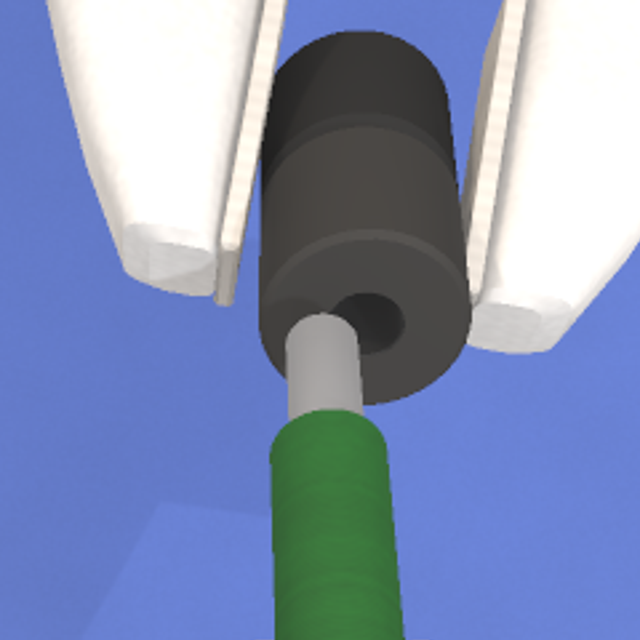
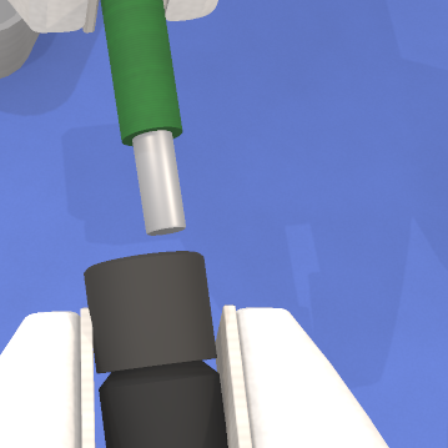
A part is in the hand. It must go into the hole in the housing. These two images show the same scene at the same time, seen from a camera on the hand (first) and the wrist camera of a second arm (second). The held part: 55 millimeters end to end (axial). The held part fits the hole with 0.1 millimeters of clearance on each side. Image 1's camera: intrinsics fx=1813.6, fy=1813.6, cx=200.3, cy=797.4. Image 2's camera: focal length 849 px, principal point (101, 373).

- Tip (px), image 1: (321, 342)
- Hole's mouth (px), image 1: (365, 325)
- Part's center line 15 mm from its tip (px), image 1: (332, 517)
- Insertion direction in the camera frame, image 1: [0.03, -0.78, 0.62]
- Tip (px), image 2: (166, 231)
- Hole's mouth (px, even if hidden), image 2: (143, 262)
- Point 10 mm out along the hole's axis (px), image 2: (130, 168)
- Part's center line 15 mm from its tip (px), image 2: (145, 89)
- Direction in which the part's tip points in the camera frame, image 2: [0.15, 0.99, 0.00]
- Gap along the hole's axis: 3 mm
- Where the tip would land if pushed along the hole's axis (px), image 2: (169, 258)
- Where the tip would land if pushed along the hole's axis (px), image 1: (320, 312)

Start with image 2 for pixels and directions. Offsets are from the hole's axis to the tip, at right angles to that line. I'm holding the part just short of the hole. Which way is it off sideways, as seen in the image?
Right.

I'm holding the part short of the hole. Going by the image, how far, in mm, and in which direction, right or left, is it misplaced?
3 mm, right

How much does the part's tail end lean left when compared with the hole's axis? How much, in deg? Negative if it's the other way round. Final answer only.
1

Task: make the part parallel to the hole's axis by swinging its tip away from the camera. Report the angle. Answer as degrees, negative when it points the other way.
0
